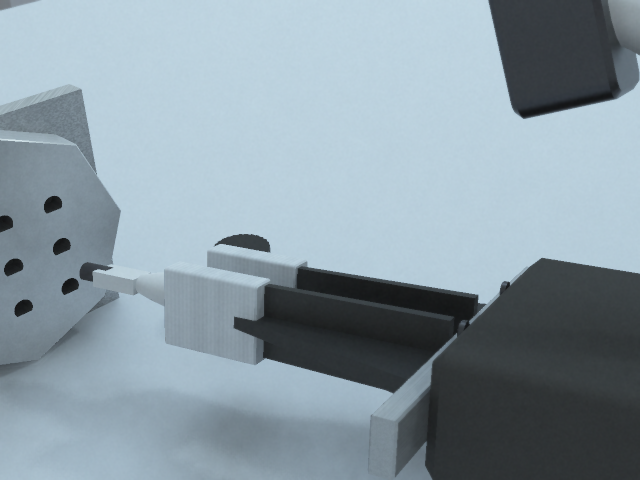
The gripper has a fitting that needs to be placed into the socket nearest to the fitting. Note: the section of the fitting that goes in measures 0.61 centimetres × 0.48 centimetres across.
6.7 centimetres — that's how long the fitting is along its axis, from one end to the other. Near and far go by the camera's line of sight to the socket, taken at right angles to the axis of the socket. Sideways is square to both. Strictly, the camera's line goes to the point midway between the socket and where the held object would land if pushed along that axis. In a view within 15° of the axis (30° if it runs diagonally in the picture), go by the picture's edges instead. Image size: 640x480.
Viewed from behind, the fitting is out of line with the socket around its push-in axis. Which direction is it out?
Clockwise

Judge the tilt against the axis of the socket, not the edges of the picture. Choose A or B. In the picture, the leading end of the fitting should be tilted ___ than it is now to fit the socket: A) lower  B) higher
B

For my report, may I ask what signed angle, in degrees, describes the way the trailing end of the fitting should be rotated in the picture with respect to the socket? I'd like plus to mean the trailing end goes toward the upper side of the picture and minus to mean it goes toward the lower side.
-16°

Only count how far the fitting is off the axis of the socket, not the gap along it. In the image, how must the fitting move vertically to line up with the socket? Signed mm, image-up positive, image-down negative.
+2.5 mm

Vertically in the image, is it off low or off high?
Low

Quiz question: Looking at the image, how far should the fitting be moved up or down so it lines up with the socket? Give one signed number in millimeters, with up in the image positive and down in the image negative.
+2.5 mm

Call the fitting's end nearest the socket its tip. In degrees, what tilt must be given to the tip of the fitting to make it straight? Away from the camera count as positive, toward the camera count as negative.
+10°

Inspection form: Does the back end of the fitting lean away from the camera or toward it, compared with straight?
The back end leans 10° away from the camera.
